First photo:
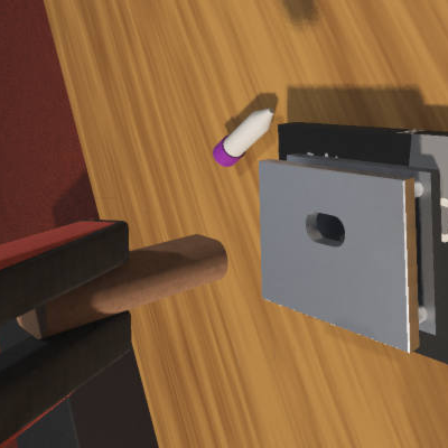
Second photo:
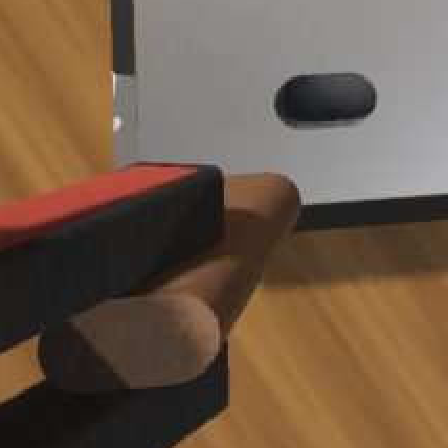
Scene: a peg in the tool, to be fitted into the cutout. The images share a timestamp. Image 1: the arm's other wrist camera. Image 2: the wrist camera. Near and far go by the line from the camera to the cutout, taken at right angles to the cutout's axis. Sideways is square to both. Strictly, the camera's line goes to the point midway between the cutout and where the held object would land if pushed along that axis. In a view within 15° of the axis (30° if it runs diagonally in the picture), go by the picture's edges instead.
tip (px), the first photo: [207, 256]
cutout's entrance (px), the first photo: [324, 229]
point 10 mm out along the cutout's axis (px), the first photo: [301, 237]
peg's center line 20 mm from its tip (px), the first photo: [130, 278]
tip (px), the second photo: [236, 208]
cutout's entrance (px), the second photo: [325, 100]
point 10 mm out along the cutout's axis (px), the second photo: [314, 113]
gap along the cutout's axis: 45.2 mm
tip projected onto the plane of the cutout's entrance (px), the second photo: [306, 128]
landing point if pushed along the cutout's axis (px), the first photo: [332, 215]
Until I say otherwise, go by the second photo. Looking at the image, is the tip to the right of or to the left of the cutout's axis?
left
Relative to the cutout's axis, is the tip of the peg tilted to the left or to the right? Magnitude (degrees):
left, 1°
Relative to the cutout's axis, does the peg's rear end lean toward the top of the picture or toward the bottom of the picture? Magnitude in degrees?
down, 1°
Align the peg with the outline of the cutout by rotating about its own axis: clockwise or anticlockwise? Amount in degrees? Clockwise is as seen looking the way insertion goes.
0°
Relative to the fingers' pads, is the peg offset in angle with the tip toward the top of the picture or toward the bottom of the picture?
up
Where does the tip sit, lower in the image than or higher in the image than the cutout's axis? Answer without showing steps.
lower
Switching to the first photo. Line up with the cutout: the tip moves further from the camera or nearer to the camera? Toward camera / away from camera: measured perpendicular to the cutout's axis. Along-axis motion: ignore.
further
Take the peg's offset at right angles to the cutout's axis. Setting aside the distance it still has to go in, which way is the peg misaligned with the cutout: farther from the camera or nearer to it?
Nearer
